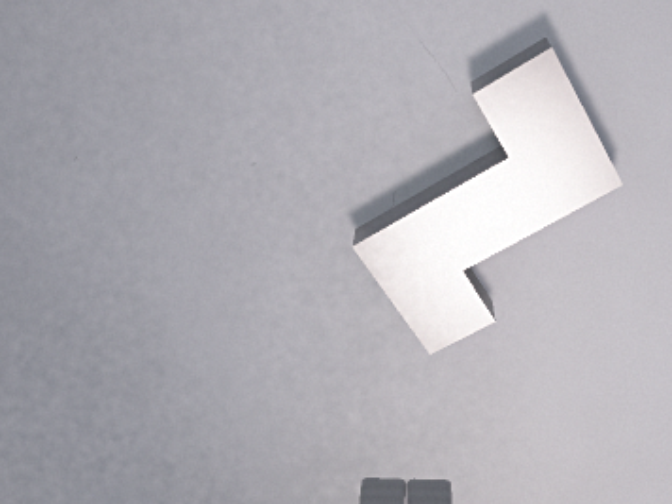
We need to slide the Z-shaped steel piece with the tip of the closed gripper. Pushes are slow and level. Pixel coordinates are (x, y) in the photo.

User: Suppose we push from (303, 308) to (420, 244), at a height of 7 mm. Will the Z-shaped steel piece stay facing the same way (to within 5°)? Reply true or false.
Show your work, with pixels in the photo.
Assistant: In the photo, it goes mostly right.
The center of mass is at (483, 207).
The push's line passes through the center of mass.
Pushing right, through the center of mass, slides it with almost no turn.
Answer: true
